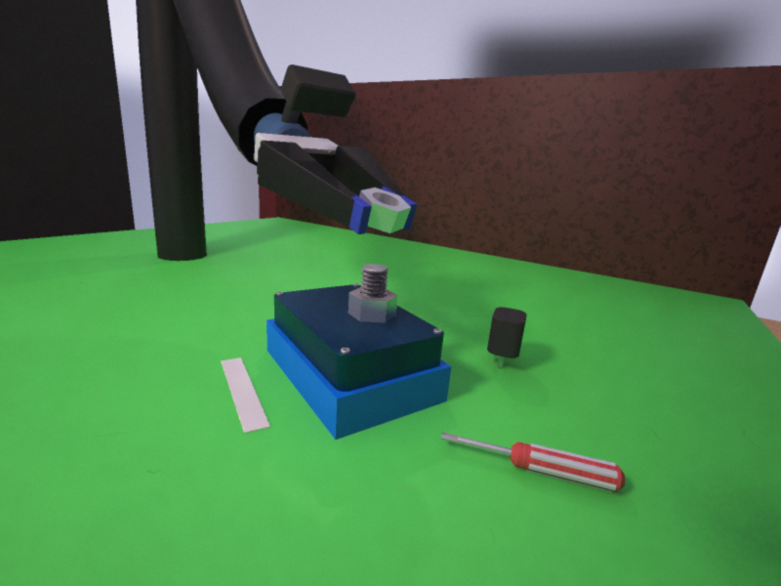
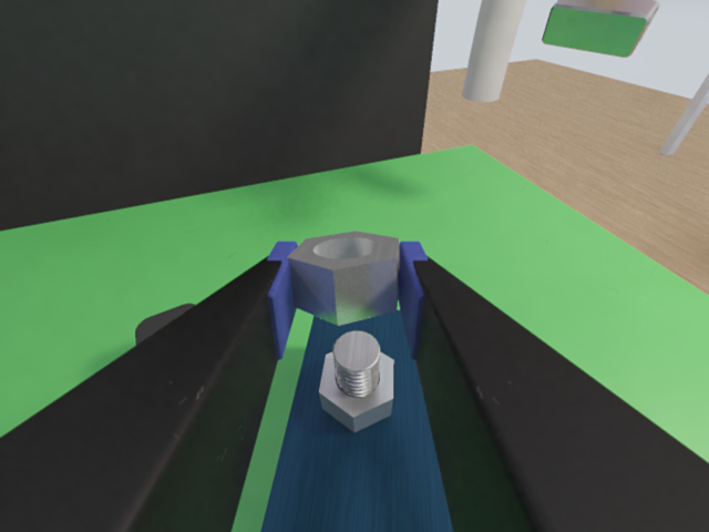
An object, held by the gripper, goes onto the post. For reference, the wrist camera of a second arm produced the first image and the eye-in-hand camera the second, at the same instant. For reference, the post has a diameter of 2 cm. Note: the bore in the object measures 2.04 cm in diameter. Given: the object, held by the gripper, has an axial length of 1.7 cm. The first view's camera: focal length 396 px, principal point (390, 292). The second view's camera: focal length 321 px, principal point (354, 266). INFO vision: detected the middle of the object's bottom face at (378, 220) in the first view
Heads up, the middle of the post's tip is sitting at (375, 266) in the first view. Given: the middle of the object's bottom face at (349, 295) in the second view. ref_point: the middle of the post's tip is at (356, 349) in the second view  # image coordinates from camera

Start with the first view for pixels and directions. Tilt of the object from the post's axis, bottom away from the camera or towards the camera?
away
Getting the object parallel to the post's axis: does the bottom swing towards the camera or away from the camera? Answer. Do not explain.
towards
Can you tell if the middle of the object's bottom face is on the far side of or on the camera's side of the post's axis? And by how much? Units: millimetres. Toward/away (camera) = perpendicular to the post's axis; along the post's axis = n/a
far side, 1.8 mm
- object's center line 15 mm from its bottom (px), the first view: (385, 201)
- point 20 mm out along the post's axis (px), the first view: (377, 240)
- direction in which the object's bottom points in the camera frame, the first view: [-0.32, 0.79, 0.52]
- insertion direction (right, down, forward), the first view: [-0.07, 0.95, 0.30]
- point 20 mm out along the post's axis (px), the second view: (355, 319)
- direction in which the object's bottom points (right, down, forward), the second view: [0.06, 0.93, 0.37]
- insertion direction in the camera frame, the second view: [0.03, 0.73, 0.68]
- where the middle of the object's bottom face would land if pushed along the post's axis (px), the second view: (352, 352)
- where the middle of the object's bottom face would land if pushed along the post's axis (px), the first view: (375, 266)
